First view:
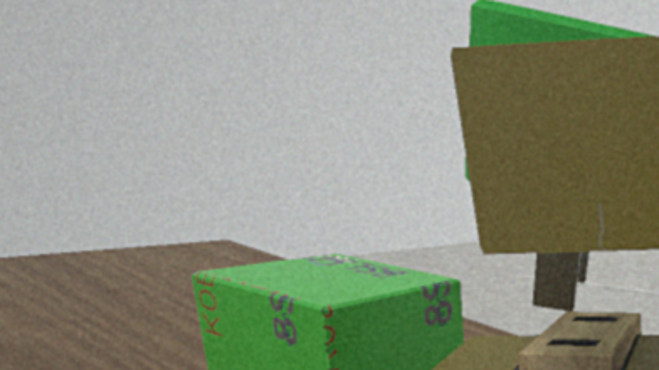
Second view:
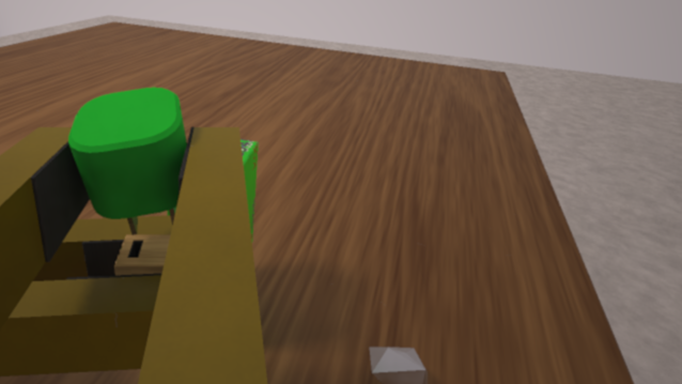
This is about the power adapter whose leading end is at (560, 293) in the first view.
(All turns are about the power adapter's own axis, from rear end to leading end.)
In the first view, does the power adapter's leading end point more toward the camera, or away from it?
away

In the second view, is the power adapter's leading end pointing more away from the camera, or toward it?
away

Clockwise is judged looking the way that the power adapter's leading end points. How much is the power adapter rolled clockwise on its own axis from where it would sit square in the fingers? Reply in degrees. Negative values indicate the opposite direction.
-9

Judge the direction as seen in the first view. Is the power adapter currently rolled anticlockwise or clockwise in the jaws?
anticlockwise

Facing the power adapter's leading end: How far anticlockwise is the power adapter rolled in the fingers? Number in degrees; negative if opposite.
-9

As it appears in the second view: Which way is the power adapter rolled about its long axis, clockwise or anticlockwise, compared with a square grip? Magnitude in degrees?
anticlockwise, 9 degrees
